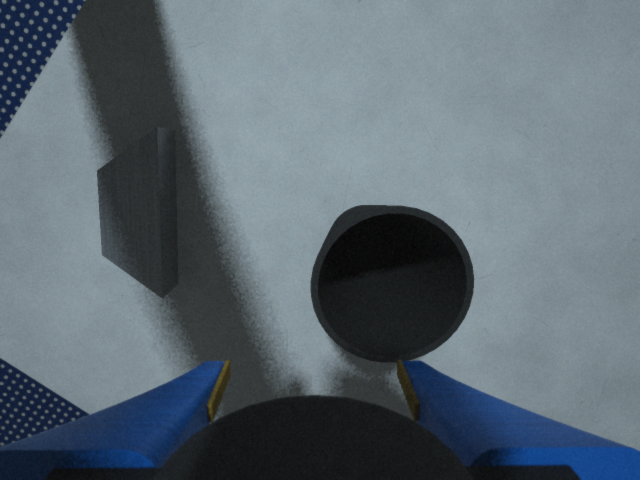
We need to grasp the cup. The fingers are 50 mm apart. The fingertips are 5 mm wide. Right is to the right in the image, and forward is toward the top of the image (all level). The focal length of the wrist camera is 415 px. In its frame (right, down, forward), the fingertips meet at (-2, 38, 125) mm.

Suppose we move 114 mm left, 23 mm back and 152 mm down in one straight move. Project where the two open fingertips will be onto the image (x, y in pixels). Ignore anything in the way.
(105, 285) and (181, 286)

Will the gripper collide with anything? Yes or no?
No

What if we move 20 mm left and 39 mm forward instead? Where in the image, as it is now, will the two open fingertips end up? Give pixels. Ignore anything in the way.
(152, 240) and (330, 240)

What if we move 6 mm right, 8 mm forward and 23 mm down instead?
(259, 312) and (401, 312)
